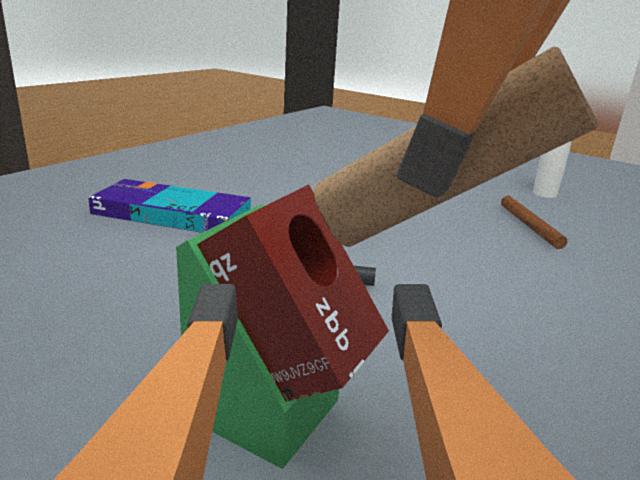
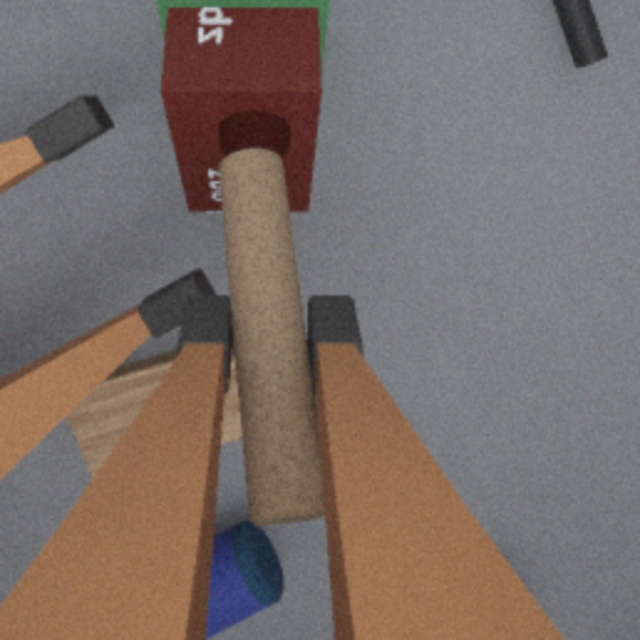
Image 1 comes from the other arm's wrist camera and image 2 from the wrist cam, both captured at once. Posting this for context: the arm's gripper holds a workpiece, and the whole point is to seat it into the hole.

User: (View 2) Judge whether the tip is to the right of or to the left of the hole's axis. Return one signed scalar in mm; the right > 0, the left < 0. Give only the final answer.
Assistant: -1
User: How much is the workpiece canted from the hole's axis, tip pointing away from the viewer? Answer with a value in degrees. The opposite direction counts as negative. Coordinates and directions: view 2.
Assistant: 1
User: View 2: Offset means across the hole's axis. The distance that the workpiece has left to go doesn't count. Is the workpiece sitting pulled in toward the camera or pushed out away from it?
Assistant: Pulled in toward the camera, 7 mm.
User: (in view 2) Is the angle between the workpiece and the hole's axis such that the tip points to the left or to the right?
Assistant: Left
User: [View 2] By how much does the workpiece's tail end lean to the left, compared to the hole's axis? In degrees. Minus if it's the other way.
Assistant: -6
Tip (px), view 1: [333, 215]
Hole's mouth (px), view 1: [314, 250]
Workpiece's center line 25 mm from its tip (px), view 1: [404, 177]
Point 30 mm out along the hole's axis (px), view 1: [391, 213]
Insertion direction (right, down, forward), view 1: [-0.72, 0.36, 0.60]
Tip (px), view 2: [250, 172]
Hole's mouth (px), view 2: [254, 141]
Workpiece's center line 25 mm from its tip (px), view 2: [262, 276]
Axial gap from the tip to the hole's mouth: 13 mm
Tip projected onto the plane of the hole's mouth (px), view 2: [251, 124]
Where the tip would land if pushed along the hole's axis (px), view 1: [302, 230]
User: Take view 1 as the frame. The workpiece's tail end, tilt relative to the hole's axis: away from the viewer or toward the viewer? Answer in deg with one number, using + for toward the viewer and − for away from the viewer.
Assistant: -6
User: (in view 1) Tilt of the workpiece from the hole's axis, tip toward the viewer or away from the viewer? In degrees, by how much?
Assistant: 6° toward
